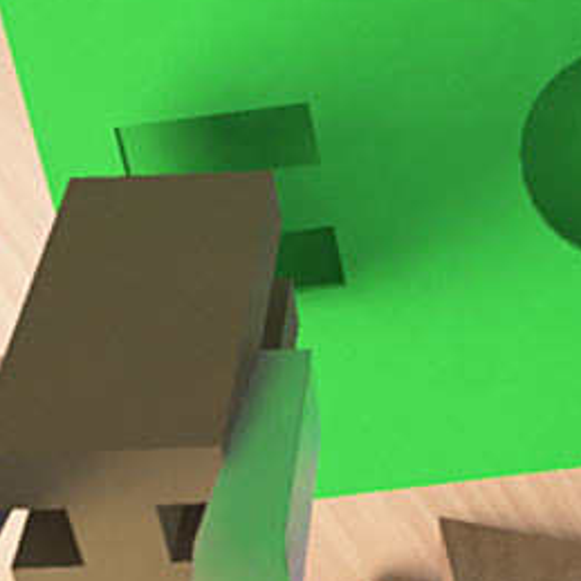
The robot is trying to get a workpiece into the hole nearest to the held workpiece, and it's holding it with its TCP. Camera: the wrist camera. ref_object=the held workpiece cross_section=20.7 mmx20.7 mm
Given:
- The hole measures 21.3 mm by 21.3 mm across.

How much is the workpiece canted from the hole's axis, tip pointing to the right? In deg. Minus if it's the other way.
-3

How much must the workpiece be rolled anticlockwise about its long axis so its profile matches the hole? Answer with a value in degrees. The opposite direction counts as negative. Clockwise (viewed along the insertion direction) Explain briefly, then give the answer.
Across its tip, its midline runs from (91, 257) to (287, 250)
Matched to the hole, that would run from (94, 266) to (284, 241)
So it's rolled about 7° clockwise
=> +7

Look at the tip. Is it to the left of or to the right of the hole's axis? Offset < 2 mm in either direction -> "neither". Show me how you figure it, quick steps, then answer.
Tip at (189, 253), hole at (232, 208)
Gap along the axis ≈ 6.6 mm
Pushed straight in, it lands at (203, 234)
Its miss has a component of 30.9 px to the left
Scale that way ≈ 9.07 px/mm
Offset = 30.9 / 9.07 = 3.4 mm
=> Left

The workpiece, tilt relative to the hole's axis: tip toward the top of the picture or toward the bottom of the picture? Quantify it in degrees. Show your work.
Tip at (189, 253)
30 mm back along its center line: (140, 454)
If it were straight, that would be at (108, 367)
The difference has a component of 94.7 px toward the bottom of the picture
At about 10.13 px/mm, that's 94.7 / 10.13 = 9.3 mm
Its rear end leans asin(9.3 / 30) = 18° that way, so its tip points toward the top of the picture
=> Up, 18°

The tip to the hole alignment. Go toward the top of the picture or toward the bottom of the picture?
Up

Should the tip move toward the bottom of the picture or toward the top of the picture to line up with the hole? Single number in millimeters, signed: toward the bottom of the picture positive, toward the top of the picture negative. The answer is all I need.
-2.9

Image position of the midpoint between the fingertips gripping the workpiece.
(153, 396)

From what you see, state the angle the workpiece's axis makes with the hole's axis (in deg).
18°
